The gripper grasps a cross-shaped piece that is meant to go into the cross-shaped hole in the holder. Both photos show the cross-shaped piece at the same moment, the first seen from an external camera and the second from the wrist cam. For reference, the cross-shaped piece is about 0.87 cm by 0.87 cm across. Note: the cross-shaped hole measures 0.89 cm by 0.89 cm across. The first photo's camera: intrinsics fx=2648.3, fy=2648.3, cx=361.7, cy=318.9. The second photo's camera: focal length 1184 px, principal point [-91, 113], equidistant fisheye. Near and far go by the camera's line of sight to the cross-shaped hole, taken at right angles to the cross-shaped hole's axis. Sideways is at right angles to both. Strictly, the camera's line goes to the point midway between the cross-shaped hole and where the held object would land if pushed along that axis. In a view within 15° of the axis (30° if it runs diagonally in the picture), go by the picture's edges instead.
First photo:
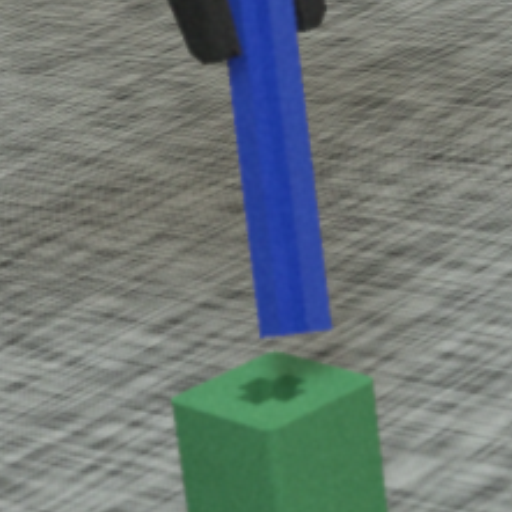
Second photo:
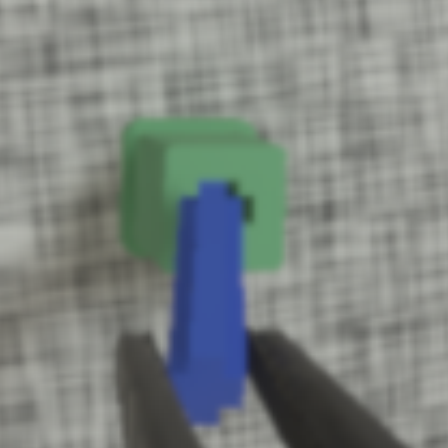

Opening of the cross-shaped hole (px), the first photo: [272, 389]
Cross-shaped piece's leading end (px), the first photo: [296, 333]
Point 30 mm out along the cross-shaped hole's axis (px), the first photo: [242, 162]
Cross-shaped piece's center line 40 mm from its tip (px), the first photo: [258, 16]
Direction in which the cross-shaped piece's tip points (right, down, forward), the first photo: [0.12, 0.99, 0.01]
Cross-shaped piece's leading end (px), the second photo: [209, 209]
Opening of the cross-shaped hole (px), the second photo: [225, 210]
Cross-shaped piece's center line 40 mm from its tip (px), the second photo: [205, 356]
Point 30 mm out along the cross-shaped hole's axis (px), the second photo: [288, 248]
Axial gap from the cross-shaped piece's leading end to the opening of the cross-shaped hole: 6.3 mm
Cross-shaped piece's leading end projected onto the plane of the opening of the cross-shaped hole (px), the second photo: [199, 202]
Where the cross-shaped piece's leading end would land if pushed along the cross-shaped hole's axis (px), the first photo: [302, 380]

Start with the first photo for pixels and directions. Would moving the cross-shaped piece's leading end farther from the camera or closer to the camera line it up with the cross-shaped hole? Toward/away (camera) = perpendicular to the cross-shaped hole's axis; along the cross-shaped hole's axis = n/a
Closer

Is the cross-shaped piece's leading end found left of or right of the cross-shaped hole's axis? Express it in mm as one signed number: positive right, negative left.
3.9

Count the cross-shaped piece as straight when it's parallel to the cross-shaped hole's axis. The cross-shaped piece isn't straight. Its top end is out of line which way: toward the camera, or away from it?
away

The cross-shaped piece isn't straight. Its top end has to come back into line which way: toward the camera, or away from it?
toward

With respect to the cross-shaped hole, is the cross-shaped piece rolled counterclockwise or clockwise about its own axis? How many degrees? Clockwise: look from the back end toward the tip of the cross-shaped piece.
0°

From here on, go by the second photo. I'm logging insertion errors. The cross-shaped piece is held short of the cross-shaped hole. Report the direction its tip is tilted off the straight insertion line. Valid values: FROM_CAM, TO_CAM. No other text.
FROM_CAM

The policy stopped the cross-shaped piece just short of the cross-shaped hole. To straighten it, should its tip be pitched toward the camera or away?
Its tip should be pitched toward the camera.
